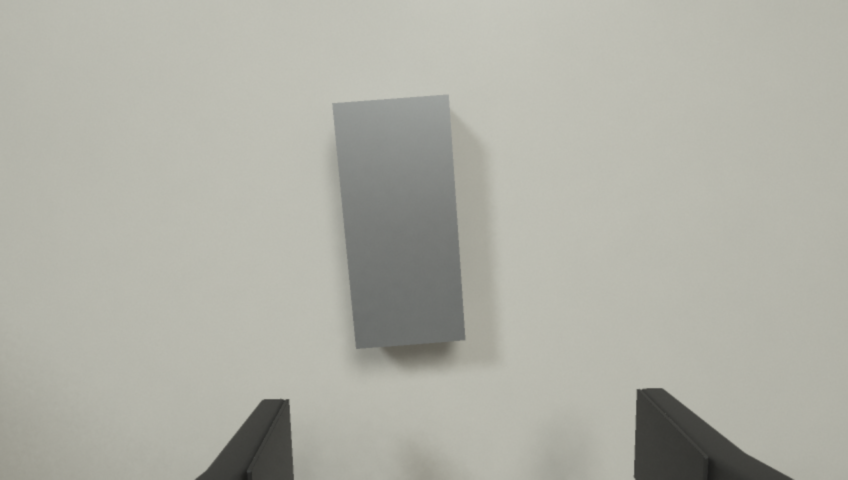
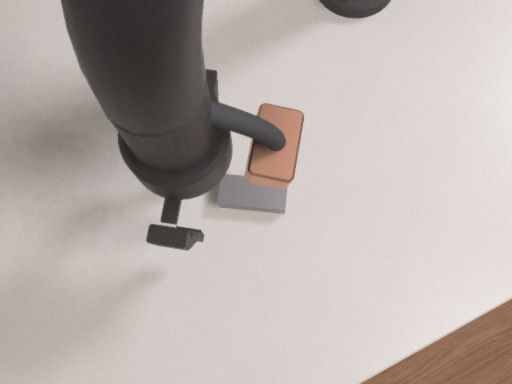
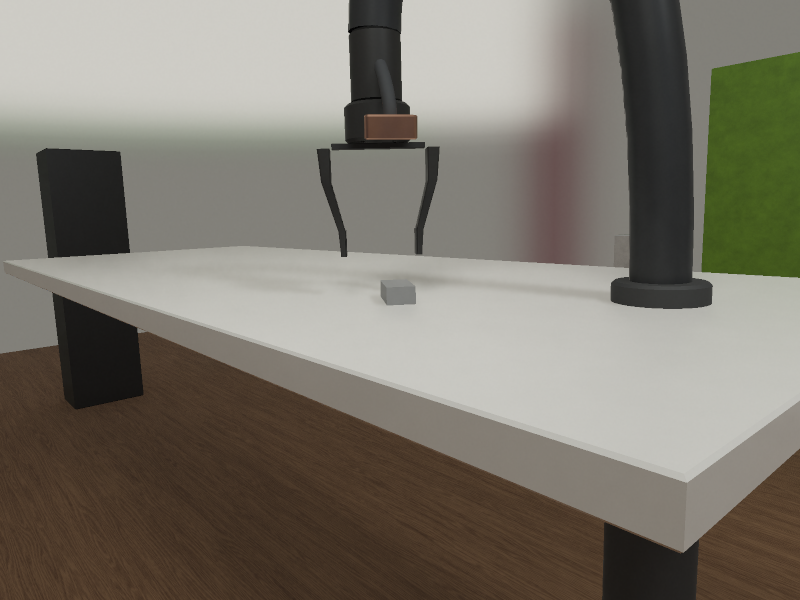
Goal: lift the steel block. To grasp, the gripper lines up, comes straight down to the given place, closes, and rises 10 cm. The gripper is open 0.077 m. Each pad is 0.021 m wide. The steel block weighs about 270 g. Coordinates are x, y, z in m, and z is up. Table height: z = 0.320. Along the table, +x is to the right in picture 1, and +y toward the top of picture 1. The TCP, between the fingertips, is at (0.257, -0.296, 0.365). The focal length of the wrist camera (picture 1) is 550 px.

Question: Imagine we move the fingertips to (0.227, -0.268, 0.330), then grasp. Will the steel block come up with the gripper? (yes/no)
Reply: yes

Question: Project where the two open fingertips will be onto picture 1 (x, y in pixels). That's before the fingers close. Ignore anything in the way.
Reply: (209, 285) and (485, 278)

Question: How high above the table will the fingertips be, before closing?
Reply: 0.010 m
